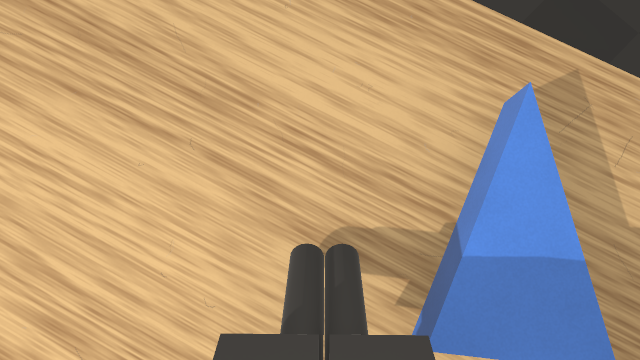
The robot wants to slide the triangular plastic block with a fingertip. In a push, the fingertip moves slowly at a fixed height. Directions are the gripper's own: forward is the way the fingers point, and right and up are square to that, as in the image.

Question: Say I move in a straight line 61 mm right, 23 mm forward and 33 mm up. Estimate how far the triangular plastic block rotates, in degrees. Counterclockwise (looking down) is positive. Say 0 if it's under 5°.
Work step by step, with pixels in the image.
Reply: The push goes from (324, 258) to (514, 130).
In the image, it goes mostly right.
The center of mass is at (510, 261). Projected to the push's height, it's at (506, 260).
The push's line passes above the center of mass.
Pushing right, above the center of mass, turns it clockwise.
Answer: -22
